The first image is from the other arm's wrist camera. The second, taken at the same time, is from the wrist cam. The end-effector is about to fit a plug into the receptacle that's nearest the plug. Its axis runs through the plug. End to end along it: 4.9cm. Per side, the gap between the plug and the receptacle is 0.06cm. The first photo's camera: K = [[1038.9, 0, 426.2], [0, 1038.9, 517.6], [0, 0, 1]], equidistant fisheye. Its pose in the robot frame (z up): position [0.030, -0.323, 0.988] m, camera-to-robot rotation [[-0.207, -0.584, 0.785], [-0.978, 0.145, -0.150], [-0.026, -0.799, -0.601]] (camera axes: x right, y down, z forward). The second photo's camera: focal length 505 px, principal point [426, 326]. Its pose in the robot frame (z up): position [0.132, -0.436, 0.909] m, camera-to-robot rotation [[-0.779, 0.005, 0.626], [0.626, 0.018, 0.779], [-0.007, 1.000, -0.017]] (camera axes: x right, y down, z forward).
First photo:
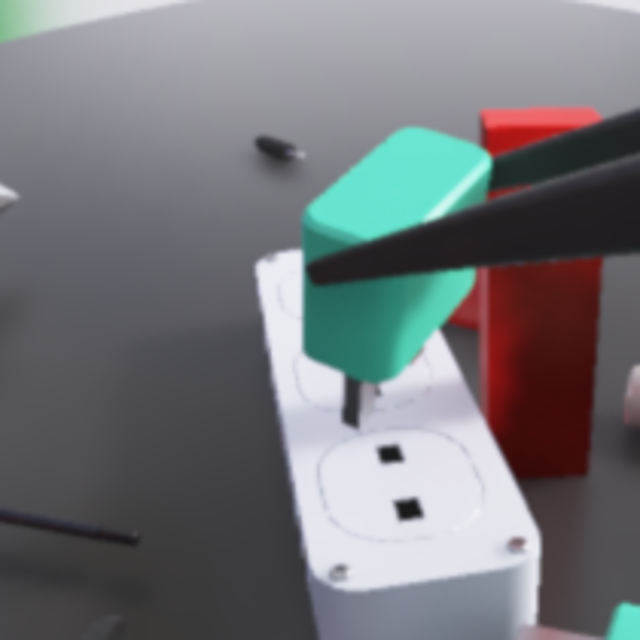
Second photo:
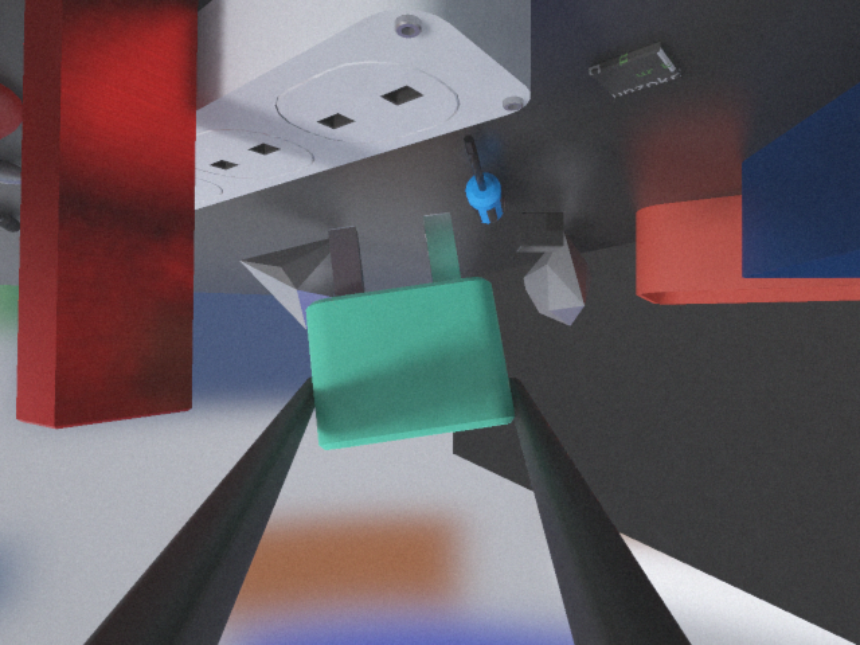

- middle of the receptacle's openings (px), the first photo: [399, 480]
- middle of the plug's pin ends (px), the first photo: [384, 386]
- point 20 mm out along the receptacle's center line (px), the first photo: [395, 403]
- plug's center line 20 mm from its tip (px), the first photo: [390, 310]
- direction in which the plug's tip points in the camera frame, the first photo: [-0.09, 0.64, 0.76]
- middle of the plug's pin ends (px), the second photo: [389, 223]
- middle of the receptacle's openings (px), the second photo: [367, 109]
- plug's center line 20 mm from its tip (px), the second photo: [400, 305]
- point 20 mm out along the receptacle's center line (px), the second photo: [366, 193]
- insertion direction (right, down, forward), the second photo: [0.01, -1.00, 0.02]
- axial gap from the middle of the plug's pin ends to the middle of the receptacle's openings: 27 mm
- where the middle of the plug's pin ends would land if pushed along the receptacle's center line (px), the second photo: [390, 107]
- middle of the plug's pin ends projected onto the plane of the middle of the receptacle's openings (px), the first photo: [390, 495]
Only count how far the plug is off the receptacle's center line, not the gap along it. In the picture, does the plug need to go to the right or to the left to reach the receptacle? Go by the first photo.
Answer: It needs to go to the right.
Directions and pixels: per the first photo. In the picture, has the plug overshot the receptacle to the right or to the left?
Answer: It has overshot to the left.
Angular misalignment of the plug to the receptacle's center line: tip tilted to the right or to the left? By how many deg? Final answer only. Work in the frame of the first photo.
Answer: 6 degrees left
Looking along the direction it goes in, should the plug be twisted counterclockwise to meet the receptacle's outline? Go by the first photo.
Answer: Yes.
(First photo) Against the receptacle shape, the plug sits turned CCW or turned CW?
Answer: CW
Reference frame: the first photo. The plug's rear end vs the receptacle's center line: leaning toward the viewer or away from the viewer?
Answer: toward
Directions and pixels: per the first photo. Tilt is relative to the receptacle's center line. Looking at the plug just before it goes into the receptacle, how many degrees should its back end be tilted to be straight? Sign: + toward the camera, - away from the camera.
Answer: -13°
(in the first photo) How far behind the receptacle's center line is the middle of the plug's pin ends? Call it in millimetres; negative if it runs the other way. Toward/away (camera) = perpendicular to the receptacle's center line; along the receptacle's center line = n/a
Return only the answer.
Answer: -5
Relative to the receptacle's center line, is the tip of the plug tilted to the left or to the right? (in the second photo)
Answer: left
